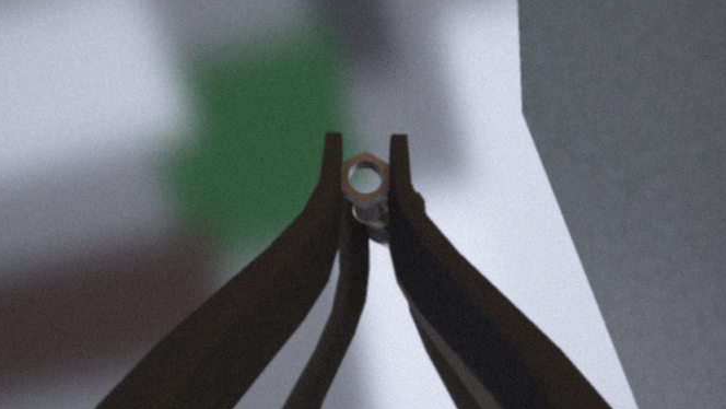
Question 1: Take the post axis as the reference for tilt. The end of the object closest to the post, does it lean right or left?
It leans left.
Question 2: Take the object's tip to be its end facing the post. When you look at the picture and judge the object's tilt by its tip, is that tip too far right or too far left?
The tip is too far left.
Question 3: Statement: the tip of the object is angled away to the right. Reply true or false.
false
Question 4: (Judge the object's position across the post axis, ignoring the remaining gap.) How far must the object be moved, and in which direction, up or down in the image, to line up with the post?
5.0 mm down
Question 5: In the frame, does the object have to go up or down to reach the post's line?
It has to go down in the frame.
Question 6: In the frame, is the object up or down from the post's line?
It's up from the line in the frame.
